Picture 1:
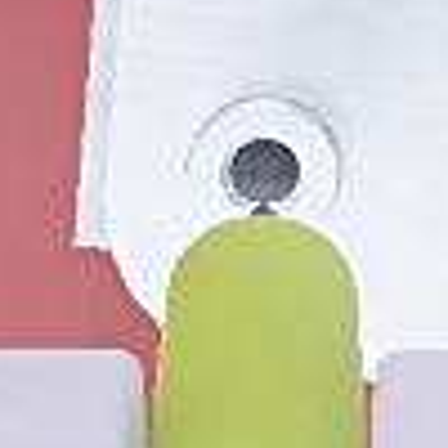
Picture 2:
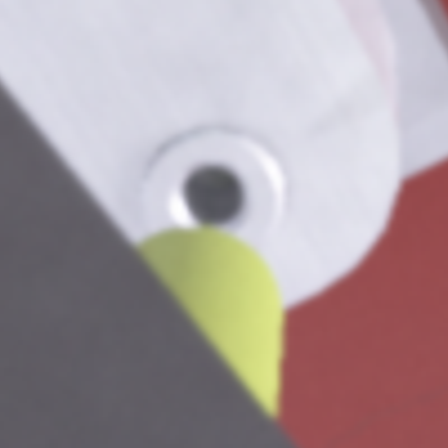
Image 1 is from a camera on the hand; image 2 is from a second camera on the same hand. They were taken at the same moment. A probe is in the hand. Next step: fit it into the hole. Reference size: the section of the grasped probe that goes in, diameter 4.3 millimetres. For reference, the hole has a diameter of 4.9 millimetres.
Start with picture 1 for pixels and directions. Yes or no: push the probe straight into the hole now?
Yes. It's lined up and straight, so push it straight in.
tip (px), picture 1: [264, 206]
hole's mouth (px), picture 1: [264, 175]
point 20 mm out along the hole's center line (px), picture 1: [261, 298]
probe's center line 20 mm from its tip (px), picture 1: [261, 337]
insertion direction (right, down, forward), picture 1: [-0.04, -0.40, 0.91]
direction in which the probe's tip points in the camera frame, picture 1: [-0.04, -0.40, 0.91]
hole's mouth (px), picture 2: [212, 199]
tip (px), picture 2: [206, 227]
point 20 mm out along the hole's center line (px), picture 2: [196, 301]
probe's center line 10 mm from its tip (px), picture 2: [198, 278]
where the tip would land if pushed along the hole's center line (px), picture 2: [211, 200]
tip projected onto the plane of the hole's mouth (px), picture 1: [265, 173]
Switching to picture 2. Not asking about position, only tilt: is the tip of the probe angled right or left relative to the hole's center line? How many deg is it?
0°
